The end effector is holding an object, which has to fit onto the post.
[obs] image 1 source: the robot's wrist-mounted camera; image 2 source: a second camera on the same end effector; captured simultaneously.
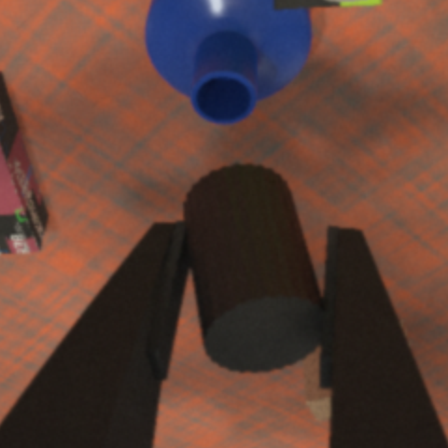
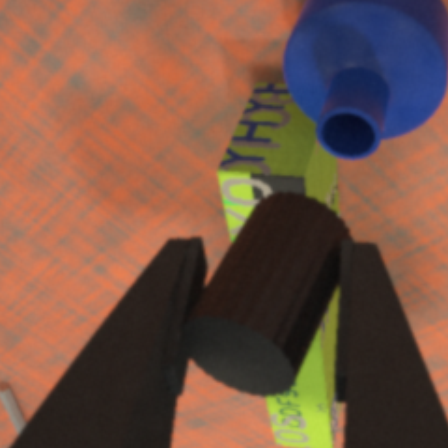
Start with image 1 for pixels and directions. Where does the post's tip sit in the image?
(223, 99)
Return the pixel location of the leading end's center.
(237, 205)
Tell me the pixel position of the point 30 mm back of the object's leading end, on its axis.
(265, 330)
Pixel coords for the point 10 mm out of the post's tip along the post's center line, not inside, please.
(221, 126)
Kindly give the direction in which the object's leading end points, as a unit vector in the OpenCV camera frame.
[-0.26, -0.74, 0.62]
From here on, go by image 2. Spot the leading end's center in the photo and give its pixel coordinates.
(301, 233)
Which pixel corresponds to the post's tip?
(348, 135)
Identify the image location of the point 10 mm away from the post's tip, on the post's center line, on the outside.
(340, 162)
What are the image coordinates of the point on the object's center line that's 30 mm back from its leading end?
(239, 352)
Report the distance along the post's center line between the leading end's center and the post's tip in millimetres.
33.5 mm
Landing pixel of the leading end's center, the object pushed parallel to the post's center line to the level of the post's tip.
(331, 130)
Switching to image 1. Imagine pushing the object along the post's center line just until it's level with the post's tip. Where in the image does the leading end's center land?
(240, 101)
